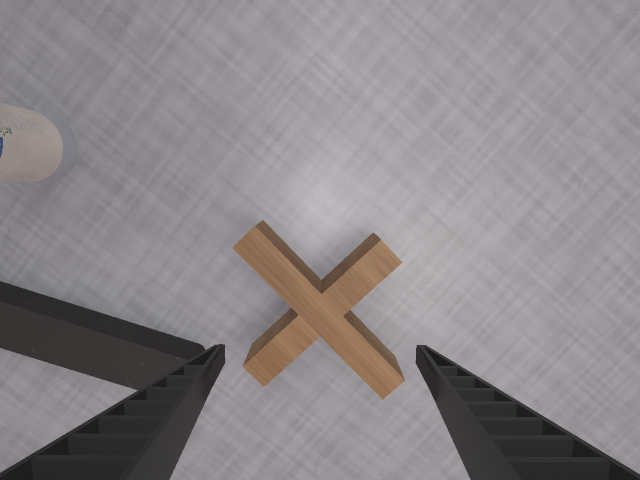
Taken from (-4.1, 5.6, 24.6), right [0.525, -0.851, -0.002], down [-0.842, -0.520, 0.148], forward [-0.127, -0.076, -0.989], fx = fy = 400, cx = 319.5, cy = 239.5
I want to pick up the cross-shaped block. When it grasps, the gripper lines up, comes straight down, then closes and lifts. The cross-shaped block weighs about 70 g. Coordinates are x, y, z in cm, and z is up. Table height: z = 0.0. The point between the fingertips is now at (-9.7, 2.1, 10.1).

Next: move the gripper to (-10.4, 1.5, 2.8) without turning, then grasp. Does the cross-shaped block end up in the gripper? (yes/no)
yes

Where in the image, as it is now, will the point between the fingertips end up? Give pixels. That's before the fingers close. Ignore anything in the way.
(323, 315)

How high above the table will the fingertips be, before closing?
2.8 cm

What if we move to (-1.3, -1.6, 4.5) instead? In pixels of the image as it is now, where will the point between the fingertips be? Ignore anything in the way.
(471, 208)

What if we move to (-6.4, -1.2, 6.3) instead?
(416, 298)

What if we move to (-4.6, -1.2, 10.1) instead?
(466, 288)
